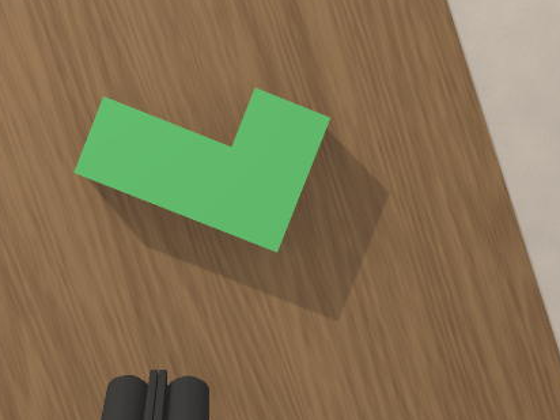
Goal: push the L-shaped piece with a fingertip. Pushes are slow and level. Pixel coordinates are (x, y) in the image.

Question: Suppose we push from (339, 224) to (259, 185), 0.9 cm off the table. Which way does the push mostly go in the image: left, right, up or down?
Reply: left

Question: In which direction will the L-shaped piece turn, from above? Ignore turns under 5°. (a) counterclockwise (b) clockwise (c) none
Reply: c
